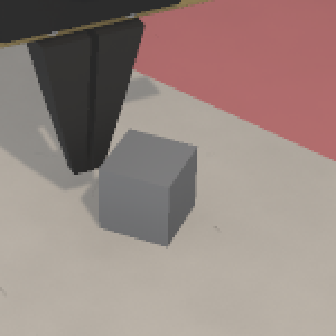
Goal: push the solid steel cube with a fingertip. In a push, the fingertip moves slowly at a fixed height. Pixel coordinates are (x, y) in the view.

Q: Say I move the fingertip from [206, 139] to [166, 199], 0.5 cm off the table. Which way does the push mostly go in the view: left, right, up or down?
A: down

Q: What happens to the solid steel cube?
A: It slides, and turns clockwise by about 10° (seen from above).
